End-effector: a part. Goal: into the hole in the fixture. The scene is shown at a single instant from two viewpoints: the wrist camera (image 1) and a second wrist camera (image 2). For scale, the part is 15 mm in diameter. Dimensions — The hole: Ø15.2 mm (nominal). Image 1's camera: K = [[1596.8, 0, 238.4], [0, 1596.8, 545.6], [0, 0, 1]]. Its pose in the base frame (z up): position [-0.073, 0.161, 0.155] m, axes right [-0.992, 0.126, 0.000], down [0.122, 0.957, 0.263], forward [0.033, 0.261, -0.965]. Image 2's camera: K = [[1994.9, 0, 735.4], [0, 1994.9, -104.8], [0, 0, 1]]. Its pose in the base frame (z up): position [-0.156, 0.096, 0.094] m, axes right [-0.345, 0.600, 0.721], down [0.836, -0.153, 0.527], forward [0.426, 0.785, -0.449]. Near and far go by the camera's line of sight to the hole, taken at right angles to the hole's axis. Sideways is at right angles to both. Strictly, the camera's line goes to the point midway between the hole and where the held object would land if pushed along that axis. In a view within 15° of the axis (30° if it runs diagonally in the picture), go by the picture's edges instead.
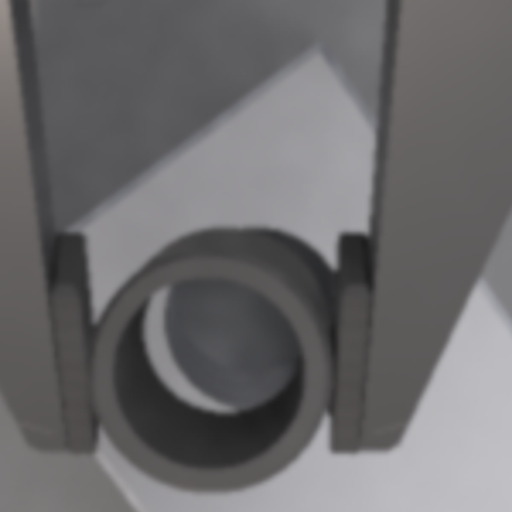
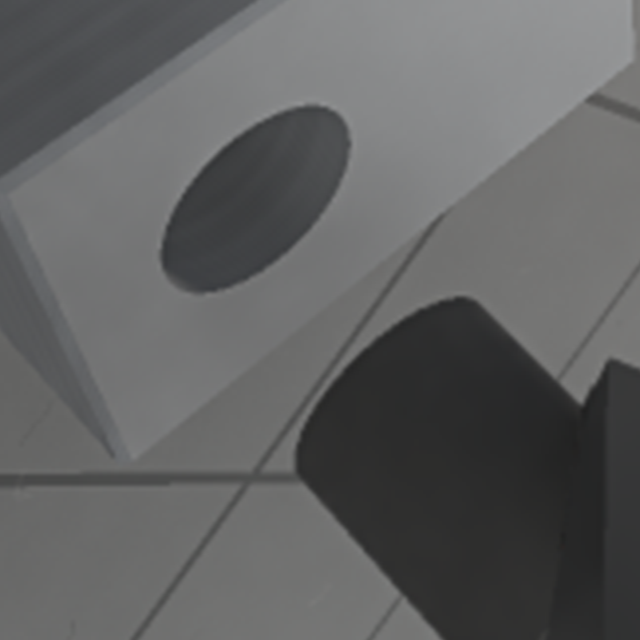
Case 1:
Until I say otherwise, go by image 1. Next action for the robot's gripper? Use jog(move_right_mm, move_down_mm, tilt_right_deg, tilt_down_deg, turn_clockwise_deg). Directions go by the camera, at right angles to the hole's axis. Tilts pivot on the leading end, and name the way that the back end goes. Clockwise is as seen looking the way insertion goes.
jog(2.4, 1.2, 2, 0, 0)
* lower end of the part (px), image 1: [225, 331]
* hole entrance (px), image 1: [255, 320]
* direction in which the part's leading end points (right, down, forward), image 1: [0.04, -0.26, 0.96]
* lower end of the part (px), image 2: [393, 391]
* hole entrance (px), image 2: [259, 200]
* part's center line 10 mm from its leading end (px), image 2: [497, 502]
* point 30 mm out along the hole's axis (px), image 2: [569, 501]
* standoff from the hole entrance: 16.4 mm
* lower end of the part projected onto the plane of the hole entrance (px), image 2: [232, 232]
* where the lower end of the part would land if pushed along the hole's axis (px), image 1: [227, 305]
